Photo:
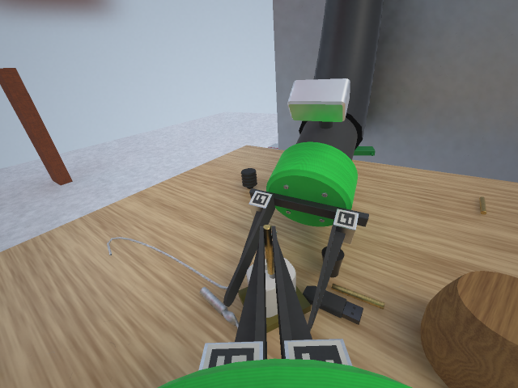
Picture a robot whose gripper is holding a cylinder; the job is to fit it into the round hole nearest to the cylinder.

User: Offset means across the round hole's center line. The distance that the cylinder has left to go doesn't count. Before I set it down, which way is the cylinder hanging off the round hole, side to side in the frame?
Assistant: Left
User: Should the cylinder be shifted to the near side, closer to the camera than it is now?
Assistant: No
